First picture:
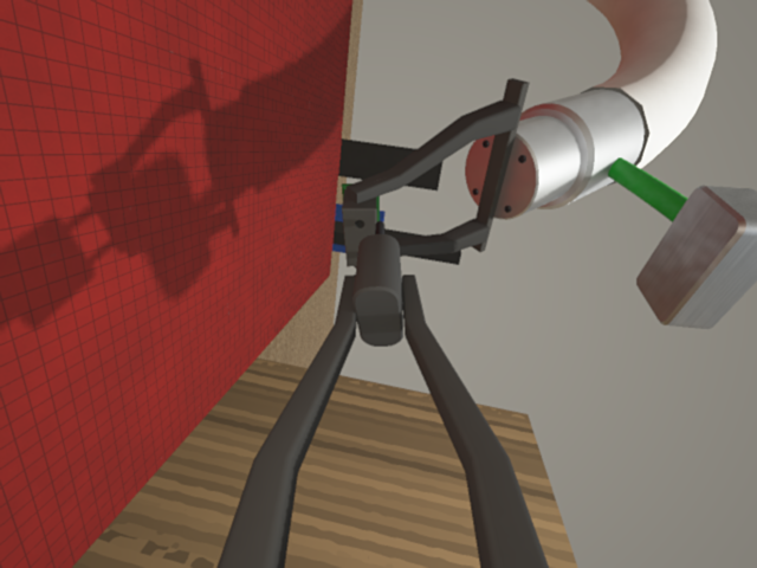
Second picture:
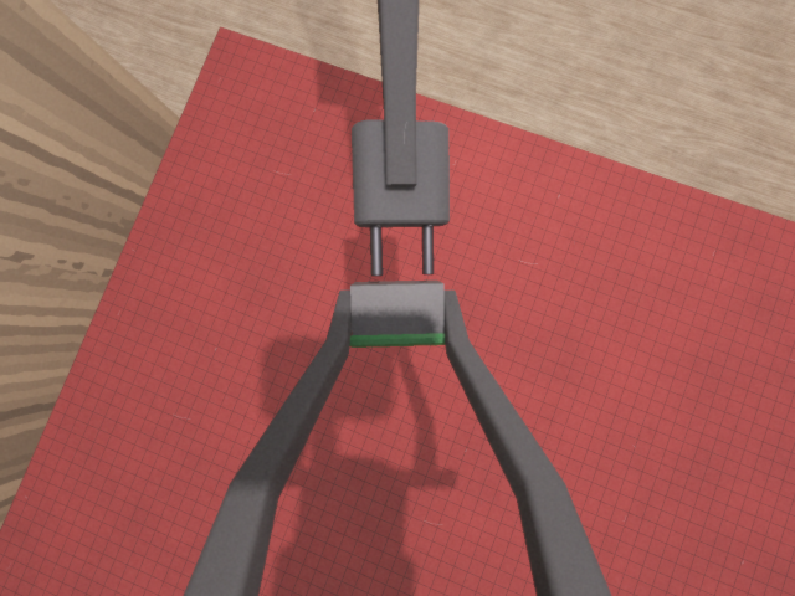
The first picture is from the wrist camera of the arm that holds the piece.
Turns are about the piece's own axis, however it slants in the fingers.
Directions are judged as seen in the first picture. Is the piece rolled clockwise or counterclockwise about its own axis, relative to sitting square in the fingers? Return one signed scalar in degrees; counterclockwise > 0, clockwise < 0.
5
